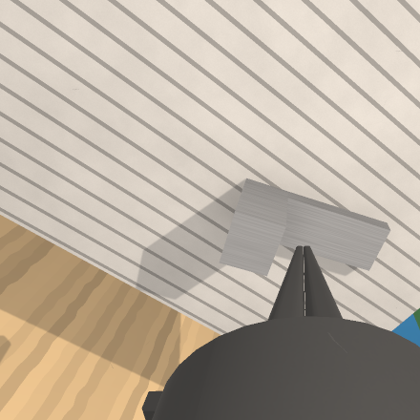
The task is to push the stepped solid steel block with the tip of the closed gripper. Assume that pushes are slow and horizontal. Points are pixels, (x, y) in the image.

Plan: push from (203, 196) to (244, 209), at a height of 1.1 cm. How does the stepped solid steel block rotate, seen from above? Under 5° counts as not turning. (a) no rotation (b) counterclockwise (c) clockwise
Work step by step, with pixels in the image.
In the image, it goes mostly right.
The center of mass is at (284, 227). Projected to the push's height, it's at (284, 220).
The push's line passes through the center of mass.
Pushing right, through the center of mass, slides it with almost no turn.
Answer: a
